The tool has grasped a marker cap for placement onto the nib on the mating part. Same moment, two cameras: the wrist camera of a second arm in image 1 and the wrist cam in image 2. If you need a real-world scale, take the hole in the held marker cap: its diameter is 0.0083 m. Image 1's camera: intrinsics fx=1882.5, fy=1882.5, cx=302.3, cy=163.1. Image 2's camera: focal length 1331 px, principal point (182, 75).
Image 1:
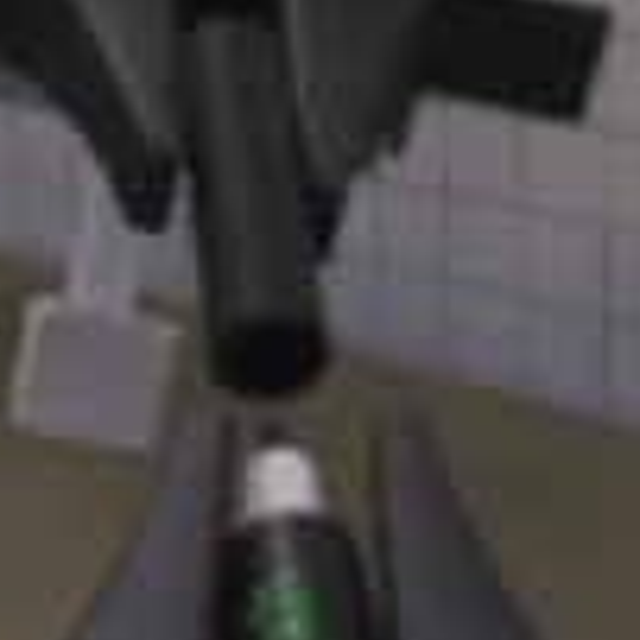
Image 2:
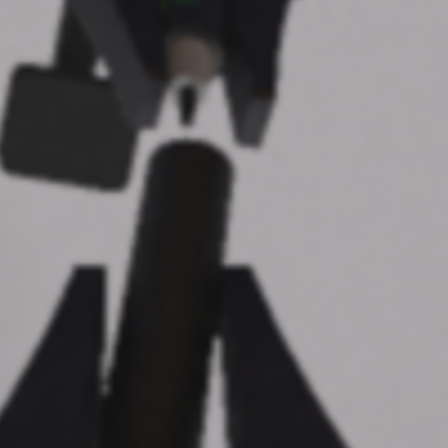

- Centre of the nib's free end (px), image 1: (270, 429)
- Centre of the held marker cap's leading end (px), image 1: (271, 360)
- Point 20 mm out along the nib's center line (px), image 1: (255, 326)
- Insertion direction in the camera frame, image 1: [0.09, 0.39, -0.91]
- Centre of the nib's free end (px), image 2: (187, 122)
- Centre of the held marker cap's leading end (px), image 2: (190, 168)
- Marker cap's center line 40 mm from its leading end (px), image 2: (153, 413)
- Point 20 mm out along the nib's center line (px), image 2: (185, 195)
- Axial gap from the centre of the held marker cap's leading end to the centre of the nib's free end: 11 mm
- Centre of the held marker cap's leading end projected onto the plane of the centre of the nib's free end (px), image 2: (191, 129)
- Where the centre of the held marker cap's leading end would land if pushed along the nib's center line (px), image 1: (280, 419)
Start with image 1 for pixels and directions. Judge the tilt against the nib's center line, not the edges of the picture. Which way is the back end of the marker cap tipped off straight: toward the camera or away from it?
The back end is tipped toward the camera.
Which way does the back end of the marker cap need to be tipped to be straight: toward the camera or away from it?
The back end needs to be tipped away from the camera.
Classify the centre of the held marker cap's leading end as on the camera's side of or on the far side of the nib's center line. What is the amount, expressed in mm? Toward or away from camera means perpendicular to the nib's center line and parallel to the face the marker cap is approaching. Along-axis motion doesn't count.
Camera's side, 1 mm
